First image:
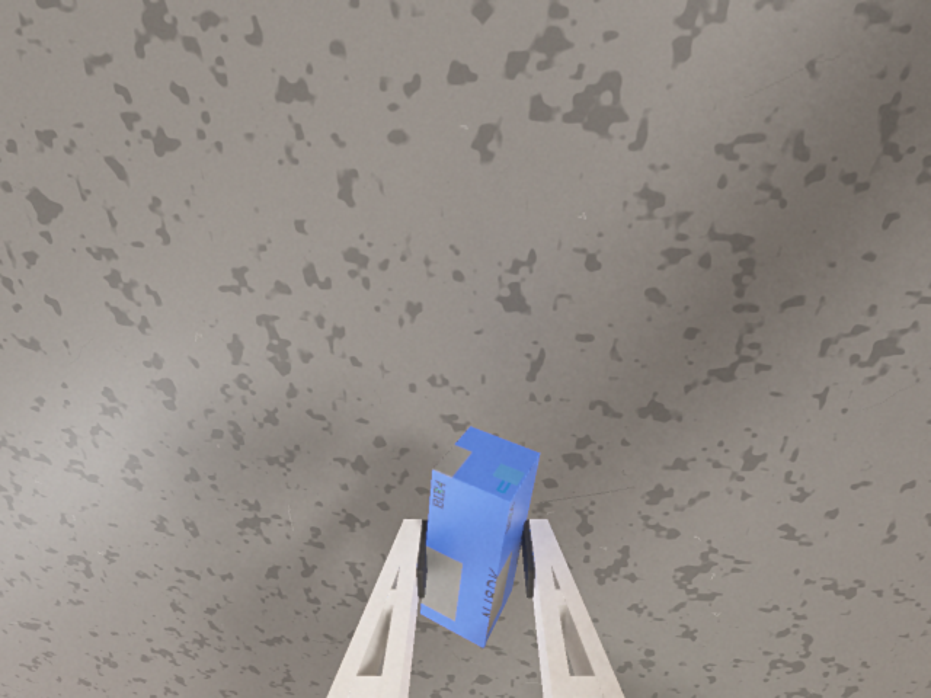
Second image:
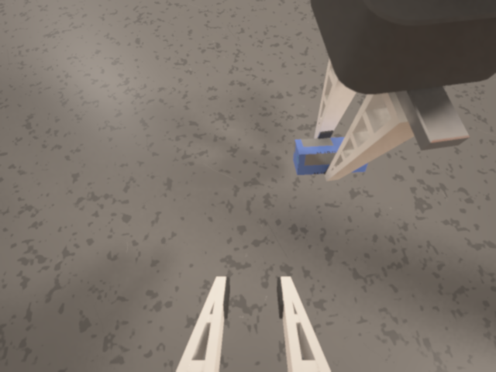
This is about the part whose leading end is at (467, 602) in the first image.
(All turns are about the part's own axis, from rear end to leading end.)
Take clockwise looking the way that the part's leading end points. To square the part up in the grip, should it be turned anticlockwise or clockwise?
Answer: Anticlockwise
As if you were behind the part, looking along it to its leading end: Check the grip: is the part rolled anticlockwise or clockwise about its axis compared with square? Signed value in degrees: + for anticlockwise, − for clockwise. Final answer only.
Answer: -26
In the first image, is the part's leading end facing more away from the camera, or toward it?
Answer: Away
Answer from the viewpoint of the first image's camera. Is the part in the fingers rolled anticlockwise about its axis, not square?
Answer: No
